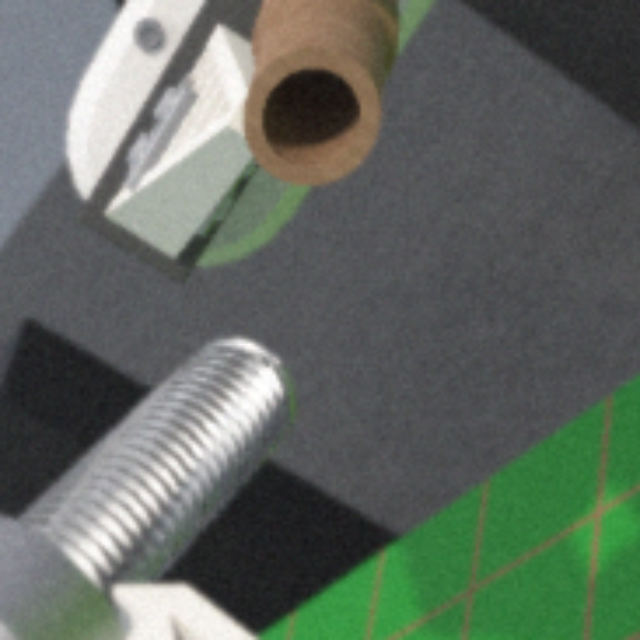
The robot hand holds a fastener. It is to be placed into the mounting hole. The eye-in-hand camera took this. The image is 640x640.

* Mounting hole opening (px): (310, 118)
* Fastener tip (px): (241, 394)
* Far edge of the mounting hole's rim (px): (301, 166)
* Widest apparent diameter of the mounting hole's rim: 101 px
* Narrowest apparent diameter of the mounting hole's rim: 96 px
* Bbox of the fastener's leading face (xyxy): [187, 337, 297, 448]
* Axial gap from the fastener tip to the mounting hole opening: 71.2 mm
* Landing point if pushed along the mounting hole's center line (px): (299, 112)
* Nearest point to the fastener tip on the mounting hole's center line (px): (257, 402)

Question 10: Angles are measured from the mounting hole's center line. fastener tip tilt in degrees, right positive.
18

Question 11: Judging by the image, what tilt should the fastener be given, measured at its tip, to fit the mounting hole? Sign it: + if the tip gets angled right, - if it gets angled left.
-18°

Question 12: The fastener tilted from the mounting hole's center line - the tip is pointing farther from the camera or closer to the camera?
Closer

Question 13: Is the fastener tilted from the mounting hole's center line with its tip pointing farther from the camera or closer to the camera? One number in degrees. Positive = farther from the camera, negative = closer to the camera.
-2

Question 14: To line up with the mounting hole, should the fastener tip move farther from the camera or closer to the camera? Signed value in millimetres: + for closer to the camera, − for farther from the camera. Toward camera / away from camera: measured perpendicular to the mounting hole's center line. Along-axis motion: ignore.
-0.5
